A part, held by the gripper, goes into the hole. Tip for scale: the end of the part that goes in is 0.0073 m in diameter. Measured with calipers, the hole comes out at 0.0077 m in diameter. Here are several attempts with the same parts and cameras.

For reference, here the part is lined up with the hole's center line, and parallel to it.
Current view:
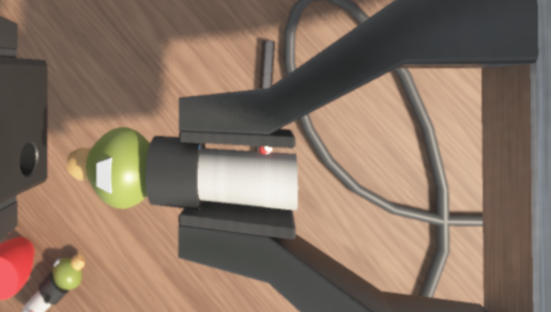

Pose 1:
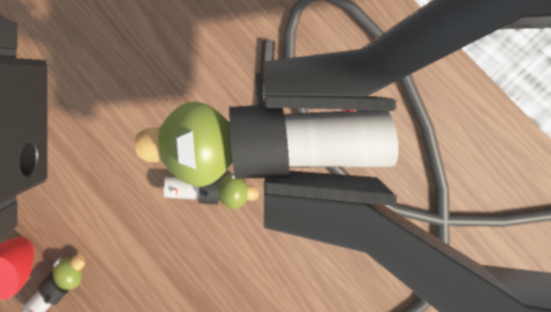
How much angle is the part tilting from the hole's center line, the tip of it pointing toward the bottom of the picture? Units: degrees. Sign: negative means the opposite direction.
+5
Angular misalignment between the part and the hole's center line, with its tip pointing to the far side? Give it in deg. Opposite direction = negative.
-3

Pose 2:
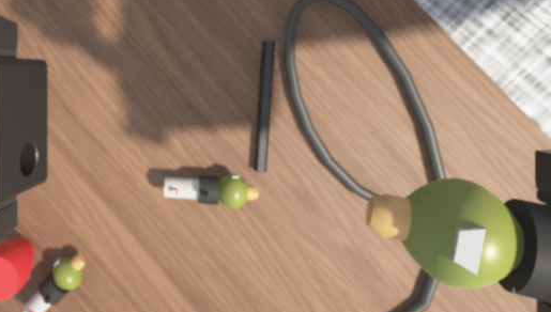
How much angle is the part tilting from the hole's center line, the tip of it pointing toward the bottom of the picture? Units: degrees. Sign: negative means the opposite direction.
-8

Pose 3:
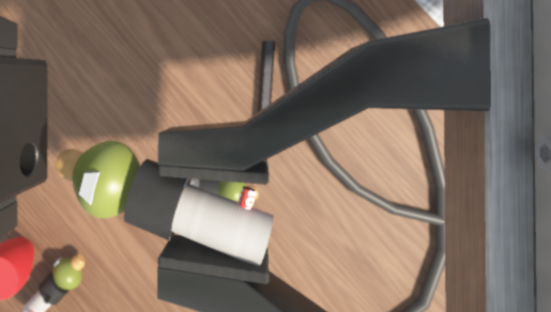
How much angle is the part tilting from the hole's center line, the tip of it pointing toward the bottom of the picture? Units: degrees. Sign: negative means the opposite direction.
-15

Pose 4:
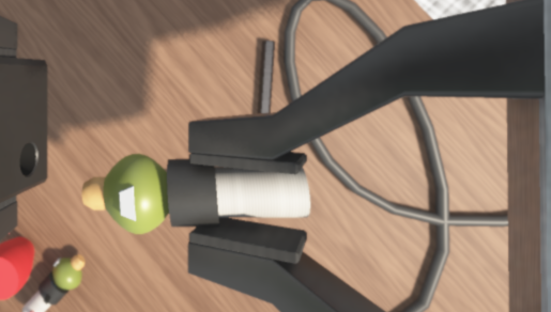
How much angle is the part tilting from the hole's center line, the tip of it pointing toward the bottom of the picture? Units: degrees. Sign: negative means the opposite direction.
+6
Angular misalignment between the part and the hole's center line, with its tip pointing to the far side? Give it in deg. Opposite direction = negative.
-8

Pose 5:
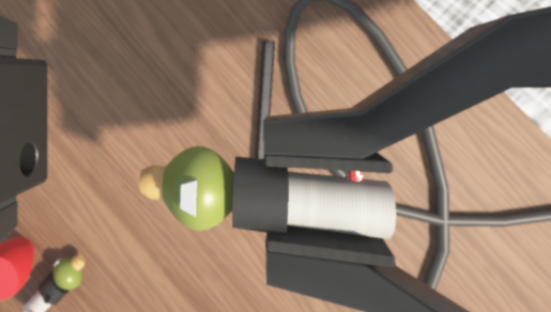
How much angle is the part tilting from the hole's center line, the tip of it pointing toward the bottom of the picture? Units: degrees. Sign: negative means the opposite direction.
-1
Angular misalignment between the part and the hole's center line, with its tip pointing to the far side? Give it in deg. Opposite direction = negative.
-3
